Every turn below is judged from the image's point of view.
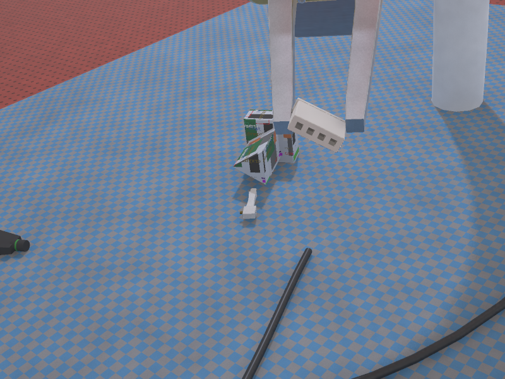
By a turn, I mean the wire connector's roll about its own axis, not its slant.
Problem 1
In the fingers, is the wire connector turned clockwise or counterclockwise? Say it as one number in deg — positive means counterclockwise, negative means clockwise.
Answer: -30
